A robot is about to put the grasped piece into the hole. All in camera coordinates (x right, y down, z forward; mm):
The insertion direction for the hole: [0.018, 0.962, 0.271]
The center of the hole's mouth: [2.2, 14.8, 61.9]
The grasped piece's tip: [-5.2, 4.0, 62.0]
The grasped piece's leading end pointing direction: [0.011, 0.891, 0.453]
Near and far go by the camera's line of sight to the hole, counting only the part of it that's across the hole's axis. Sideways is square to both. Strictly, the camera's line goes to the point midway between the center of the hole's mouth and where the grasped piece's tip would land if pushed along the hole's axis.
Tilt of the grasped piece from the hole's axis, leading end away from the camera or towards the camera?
Away

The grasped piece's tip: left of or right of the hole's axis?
Left

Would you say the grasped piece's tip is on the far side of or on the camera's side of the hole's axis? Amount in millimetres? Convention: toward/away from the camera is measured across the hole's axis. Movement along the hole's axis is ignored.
Far side, 3 mm
